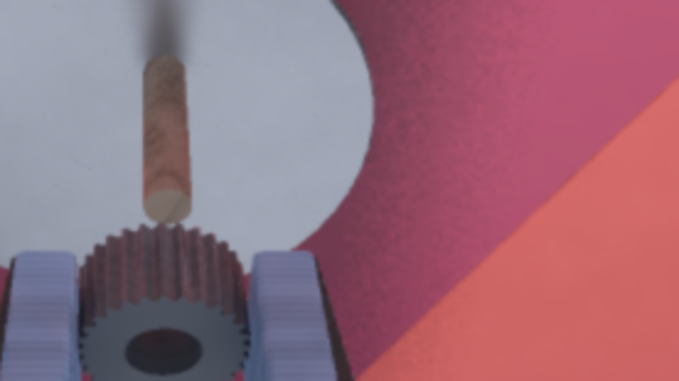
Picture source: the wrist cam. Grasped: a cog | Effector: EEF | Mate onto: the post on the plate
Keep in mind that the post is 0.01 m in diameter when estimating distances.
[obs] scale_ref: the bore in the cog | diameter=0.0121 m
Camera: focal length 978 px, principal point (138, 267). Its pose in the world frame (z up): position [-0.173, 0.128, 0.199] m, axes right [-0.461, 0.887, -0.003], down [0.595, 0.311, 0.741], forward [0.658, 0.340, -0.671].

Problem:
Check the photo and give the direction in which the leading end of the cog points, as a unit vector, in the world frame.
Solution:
[0.00, -0.02, -1.00]
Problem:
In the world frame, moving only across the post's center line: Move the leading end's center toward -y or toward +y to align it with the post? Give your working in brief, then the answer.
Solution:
Move to the right ≈ 1.6 mm, along [-0.49, 0.87, 0.00]
Move away from the viewer ≈ 18.0 mm, along [0.87, 0.49, 0.00]
y: 1.6 × 0.87 + 18.0 × 0.49 = 10.2 mm
Final answer: +y
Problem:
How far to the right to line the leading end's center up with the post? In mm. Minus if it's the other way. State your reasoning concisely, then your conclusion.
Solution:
Leading end at (160, 280), post at (167, 207)
Gap along the axis ≈ 35.5 mm
Pushed straight on, it lands at (158, 138)
Its miss has a component of 8.0 px to the left
Scale that way ≈ 5.12 px/mm
Offset = 8.0 / 5.12 = 1.6 mm
Final answer: 1.6
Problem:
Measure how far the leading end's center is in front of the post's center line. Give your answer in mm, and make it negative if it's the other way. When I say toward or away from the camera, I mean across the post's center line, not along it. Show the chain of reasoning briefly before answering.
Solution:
Leading end at (160, 280), post at (167, 207)
Gap along the axis ≈ 35.5 mm
Pushed straight on, it lands at (158, 138)
Its miss has a component of 68.5 px toward the viewer
Scale that way ≈ 3.79 px/mm
Offset = 68.5 / 3.79 = 18.1 mm
Final answer: 18.1
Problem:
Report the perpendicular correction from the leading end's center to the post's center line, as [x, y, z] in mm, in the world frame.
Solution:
[14.9, 10.2, 0.0]
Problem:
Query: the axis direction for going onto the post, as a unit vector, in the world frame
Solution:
[0.00, 0.00, -1.00]
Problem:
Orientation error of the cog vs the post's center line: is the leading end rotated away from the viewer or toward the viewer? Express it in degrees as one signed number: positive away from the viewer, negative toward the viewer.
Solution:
0
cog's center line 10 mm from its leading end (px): (162, 327)
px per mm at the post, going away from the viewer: 3.5
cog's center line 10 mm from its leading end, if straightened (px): (161, 327)
